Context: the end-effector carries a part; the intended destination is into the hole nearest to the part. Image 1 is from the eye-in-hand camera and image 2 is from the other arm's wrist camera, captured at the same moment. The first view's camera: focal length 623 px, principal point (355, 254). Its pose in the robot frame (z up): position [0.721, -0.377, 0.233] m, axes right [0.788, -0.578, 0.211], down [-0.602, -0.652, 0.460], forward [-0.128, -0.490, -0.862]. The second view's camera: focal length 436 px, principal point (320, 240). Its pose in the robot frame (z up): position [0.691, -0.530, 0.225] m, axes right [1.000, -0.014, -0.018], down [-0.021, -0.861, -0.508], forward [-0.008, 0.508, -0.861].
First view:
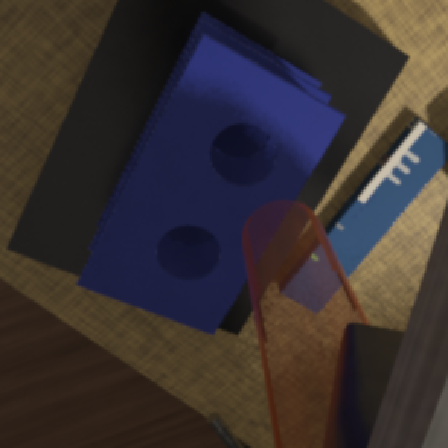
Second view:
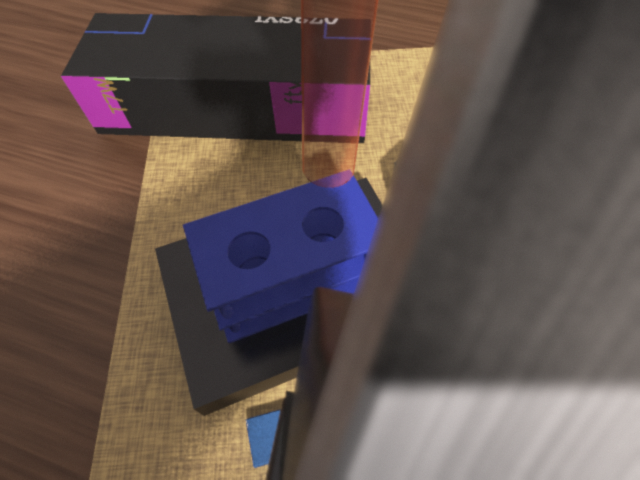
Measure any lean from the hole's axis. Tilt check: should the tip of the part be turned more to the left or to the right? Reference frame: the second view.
right
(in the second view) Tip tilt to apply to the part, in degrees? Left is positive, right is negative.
-2.7°
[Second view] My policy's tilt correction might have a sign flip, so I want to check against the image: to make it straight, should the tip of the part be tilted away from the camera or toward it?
The tip should be tilted away from the camera.
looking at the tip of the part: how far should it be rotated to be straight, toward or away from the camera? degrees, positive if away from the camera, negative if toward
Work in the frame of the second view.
+2.5°
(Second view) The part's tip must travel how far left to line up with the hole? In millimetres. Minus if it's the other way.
2.3
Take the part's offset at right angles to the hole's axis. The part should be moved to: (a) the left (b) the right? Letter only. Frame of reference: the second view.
a
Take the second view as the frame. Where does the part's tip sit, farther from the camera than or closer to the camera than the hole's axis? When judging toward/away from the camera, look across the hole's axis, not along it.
Closer
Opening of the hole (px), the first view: (243, 155)
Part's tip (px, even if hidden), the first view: (282, 236)
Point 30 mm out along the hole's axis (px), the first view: (250, 196)
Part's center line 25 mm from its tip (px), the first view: (298, 287)
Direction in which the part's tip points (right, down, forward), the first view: [-0.22, -0.40, 0.89]
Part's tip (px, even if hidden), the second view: (328, 169)
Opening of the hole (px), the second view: (322, 223)
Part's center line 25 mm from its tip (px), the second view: (332, 111)
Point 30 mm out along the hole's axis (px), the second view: (322, 181)
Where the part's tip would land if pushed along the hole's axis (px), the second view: (328, 236)
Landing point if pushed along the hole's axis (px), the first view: (265, 167)
